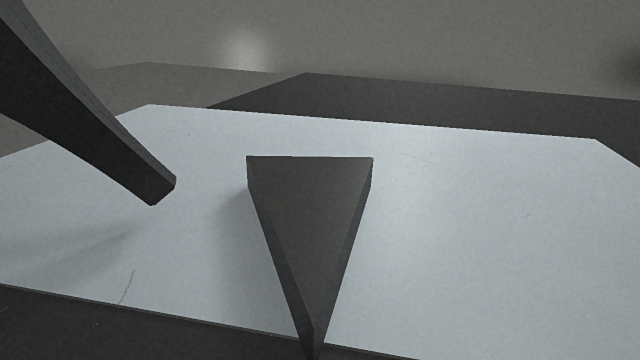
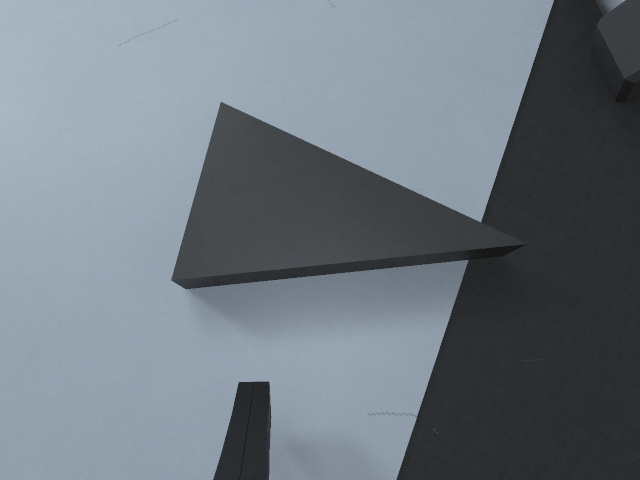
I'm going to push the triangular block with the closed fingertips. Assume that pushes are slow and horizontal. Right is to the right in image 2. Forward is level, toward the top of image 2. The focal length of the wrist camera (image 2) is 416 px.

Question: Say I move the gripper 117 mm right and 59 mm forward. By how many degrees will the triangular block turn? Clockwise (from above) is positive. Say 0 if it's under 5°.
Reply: 0
